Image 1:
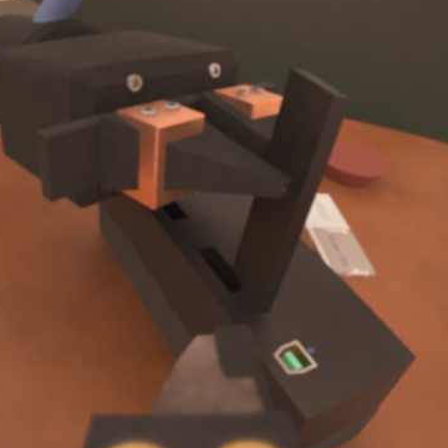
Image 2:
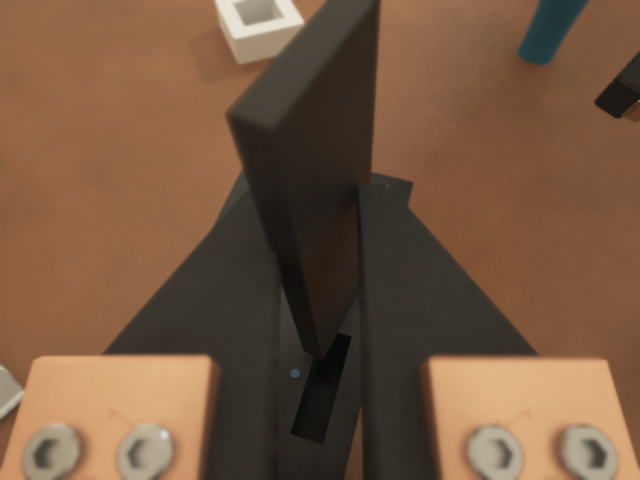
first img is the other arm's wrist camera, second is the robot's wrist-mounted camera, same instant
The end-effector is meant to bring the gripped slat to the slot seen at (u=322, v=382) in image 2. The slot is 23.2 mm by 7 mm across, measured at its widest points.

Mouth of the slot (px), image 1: (221, 268)
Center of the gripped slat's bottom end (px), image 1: (249, 290)
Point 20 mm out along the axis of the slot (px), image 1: (231, 219)
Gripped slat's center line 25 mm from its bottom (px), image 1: (272, 224)
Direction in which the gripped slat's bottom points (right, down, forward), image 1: [-0.16, 0.76, 0.63]
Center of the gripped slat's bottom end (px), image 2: (335, 315)
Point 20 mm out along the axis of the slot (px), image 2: (325, 358)
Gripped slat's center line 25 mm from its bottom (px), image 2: (330, 263)
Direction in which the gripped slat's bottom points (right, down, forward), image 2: [0.07, 0.52, 0.85]
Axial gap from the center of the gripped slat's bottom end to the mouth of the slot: 2.4 mm
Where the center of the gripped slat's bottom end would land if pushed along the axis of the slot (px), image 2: (335, 318)
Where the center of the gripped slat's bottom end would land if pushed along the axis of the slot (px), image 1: (248, 295)

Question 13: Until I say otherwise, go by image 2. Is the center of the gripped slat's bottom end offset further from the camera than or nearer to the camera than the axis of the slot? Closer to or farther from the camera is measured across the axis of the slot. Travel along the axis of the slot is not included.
Further

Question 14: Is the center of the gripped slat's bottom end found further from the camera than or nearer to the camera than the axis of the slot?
Further

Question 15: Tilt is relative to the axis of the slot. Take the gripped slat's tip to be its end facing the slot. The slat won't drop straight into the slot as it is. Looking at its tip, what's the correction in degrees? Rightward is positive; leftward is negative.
-5.0°

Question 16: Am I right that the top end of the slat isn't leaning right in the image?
Yes

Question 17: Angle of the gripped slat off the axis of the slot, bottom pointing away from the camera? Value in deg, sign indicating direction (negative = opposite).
-0.5

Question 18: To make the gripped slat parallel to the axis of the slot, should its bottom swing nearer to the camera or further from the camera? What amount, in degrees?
Further, 0.5°

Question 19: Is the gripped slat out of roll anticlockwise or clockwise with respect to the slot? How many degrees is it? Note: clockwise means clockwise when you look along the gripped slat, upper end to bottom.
Clockwise, 12.0°

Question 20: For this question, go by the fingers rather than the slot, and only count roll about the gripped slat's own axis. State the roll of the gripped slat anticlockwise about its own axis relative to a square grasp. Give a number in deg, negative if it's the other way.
-28.7

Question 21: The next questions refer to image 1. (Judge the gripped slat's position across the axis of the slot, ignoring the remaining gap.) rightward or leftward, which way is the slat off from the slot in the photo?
rightward
